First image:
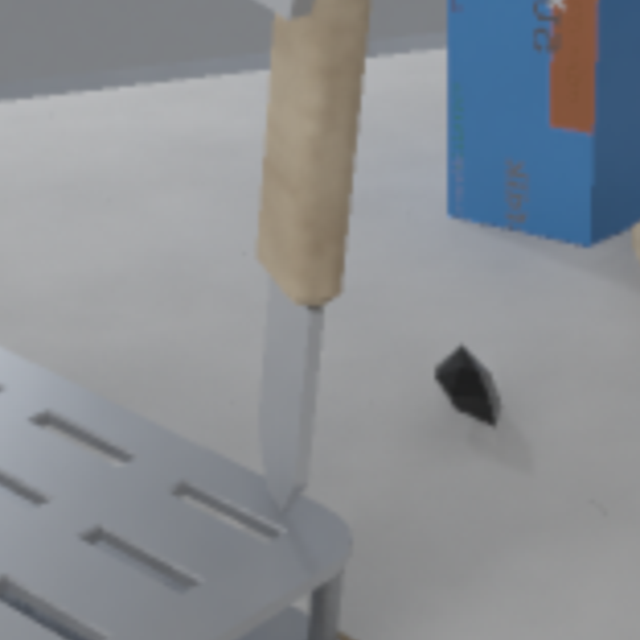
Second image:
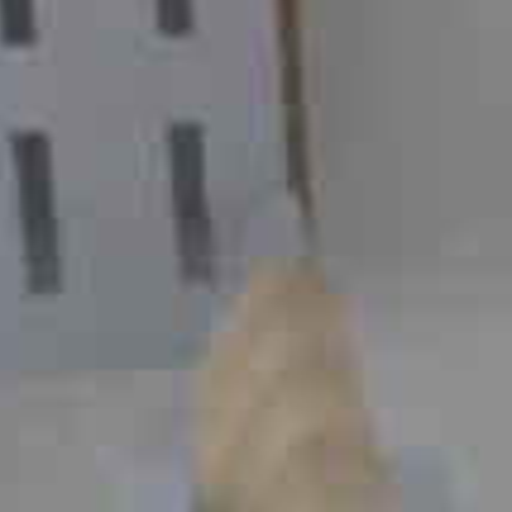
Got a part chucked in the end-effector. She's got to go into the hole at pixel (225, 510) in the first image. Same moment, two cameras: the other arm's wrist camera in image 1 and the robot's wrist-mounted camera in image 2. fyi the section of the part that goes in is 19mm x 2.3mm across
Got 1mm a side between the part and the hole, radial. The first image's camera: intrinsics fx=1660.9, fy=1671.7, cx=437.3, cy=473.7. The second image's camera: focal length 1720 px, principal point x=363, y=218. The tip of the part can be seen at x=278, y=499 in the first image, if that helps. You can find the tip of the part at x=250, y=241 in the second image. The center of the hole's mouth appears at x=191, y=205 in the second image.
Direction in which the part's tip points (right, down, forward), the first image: [-0.12, 0.88, 0.46]
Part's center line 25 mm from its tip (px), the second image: x=258, y=301
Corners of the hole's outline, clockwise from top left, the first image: x=168, y=490, x=186, y=480, x=284, y=530, x=266, y=540
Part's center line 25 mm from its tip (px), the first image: x=290, y=357
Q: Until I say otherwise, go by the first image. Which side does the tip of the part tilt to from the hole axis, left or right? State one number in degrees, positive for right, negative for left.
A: -1.1
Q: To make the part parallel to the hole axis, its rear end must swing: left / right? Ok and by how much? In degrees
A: 1.1° left
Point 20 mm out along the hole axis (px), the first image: x=230, y=399
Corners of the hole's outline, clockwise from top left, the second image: x=167, y=125, x=201, y=123, x=214, y=282, x=181, y=284
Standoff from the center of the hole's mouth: 1.0 mm
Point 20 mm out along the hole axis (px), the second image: x=184, y=251
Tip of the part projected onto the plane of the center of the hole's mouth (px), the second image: x=250, y=238
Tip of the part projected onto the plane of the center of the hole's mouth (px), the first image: x=277, y=505
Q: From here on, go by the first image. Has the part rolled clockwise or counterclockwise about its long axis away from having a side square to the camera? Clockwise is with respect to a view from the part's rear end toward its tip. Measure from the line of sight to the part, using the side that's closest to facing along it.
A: Counterclockwise
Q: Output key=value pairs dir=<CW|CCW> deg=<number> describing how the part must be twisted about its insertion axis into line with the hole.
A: dir=CCW deg=32.0
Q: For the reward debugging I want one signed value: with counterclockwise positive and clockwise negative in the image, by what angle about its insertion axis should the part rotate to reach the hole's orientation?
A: 32.0°
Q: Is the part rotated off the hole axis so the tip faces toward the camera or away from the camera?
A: Toward
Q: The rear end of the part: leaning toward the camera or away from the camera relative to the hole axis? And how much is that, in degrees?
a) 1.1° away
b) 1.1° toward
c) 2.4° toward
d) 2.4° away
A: d
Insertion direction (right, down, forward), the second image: [-0.06, -0.27, 0.96]
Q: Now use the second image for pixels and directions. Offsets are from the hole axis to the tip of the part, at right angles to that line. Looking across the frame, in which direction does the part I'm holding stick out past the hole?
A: To the right.
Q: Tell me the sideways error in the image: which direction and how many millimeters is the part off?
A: Right, 7.7 mm
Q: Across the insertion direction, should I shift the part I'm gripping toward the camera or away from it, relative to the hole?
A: I should shift it toward the camera.
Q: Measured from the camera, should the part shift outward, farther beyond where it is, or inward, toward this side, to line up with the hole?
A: Inward
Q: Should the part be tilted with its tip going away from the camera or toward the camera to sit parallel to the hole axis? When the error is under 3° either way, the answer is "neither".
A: neither
